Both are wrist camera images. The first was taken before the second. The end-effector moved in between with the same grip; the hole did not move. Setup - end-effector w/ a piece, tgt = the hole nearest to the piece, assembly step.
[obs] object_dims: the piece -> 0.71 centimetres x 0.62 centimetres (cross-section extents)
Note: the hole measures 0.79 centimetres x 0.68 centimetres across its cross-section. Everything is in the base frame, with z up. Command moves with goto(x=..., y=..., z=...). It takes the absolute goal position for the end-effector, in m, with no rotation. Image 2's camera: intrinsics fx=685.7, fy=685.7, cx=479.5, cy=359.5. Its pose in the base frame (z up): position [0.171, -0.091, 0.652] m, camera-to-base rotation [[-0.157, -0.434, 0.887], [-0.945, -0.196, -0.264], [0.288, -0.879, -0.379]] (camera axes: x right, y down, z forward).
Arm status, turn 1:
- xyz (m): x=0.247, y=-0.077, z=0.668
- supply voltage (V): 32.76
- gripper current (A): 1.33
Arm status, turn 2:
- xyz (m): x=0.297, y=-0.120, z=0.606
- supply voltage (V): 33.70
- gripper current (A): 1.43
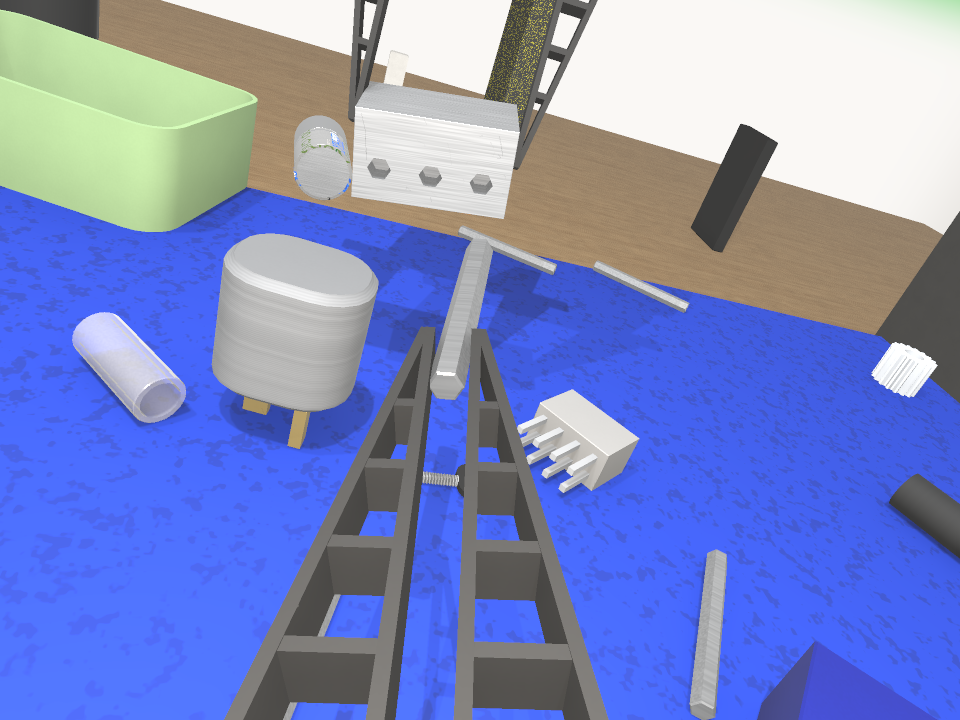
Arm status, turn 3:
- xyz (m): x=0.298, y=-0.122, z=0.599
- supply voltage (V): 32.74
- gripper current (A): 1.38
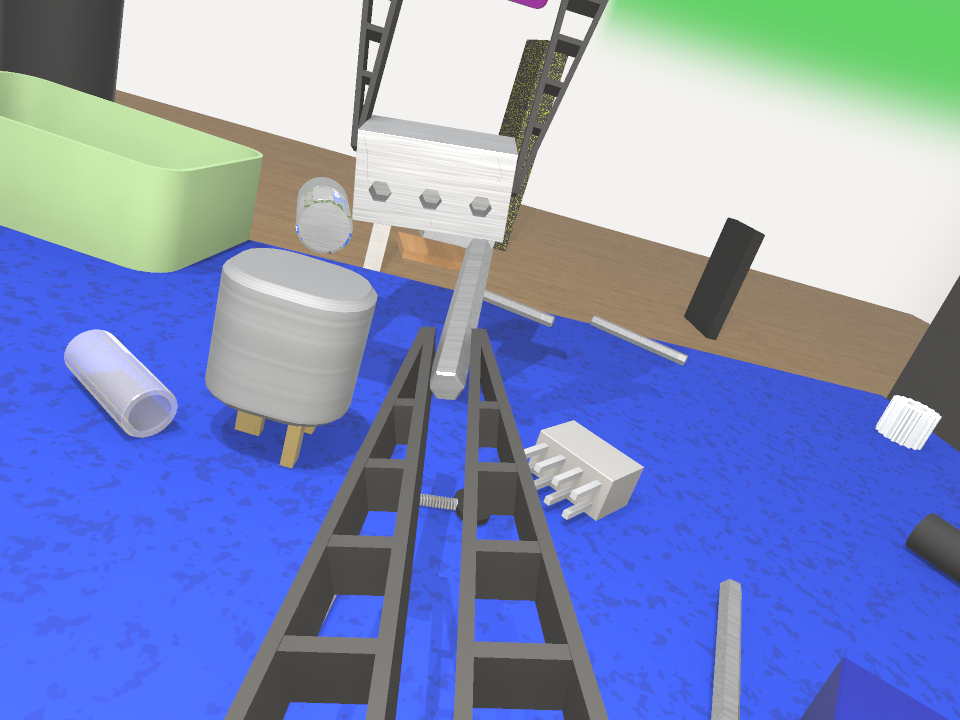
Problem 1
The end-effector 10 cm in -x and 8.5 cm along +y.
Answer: goto(x=0.198, y=-0.037, z=0.599)
